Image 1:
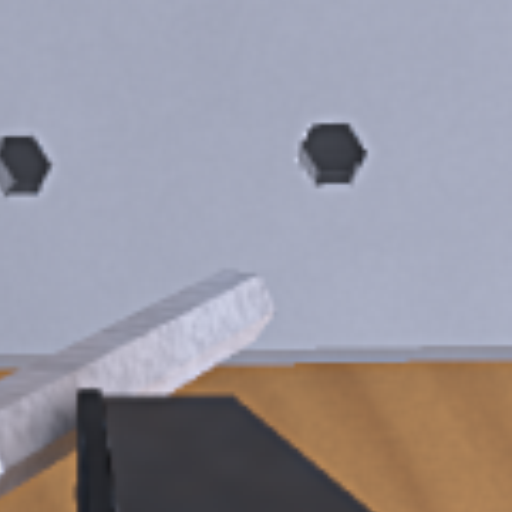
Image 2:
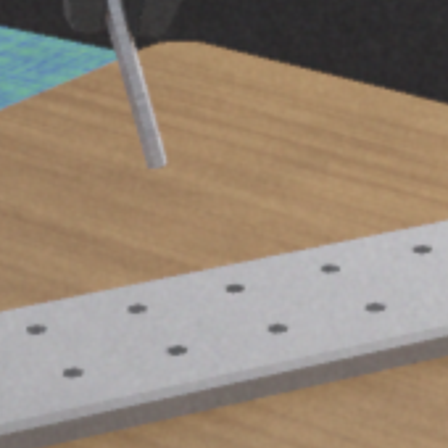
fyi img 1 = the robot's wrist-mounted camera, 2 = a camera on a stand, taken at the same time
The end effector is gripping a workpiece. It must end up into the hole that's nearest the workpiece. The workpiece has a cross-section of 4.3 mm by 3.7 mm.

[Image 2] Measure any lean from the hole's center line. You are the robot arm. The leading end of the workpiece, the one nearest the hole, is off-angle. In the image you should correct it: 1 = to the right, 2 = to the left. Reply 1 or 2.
2
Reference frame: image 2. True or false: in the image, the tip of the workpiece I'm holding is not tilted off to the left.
True
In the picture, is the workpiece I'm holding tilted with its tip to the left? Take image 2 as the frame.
No
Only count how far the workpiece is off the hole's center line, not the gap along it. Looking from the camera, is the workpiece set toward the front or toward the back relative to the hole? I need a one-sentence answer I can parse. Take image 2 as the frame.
It is set toward the front.
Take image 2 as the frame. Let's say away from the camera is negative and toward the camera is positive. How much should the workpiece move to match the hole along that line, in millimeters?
-1 mm
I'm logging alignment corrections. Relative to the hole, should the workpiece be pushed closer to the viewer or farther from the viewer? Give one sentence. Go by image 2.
It should be pushed farther from the viewer.
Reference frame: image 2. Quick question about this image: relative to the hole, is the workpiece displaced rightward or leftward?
It's displaced leftward.
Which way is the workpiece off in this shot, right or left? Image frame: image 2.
It's off to the left.
